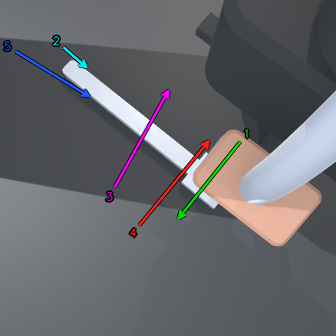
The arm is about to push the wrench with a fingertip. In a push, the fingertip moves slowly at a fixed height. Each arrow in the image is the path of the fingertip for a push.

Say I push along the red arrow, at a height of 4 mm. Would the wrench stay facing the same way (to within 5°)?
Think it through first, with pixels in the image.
The push goes from (139, 224) to (208, 141).
In the image, it goes mostly up.
The center of mass is at (151, 133).
The push's line passes right of the center of mass.
Pushing up, right of the center of mass, turns it counterclockwise.
Answer: No.
